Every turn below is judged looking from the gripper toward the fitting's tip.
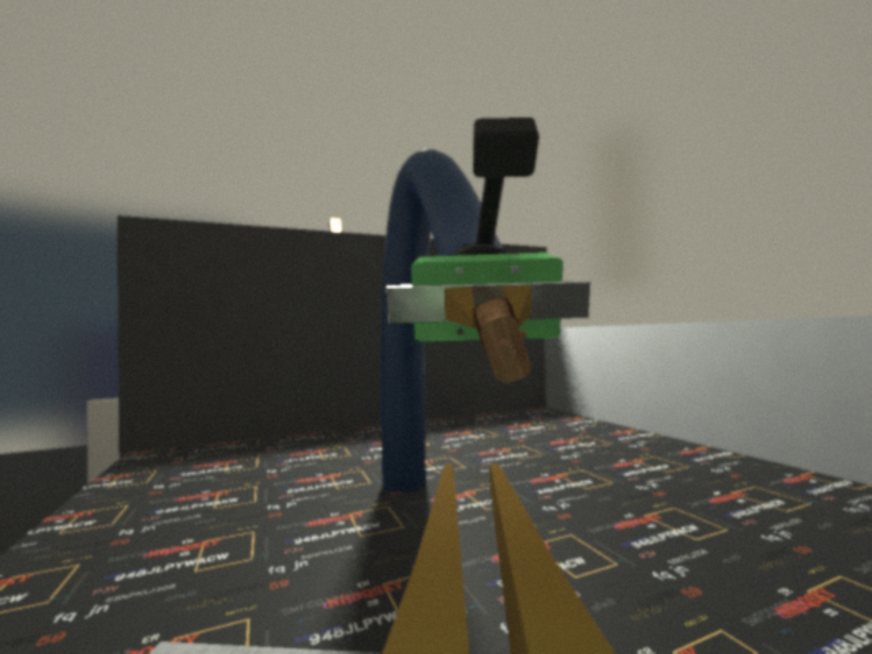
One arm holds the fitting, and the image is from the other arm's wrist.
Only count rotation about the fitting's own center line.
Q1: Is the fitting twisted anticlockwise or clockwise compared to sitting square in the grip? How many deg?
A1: 17.1° clockwise
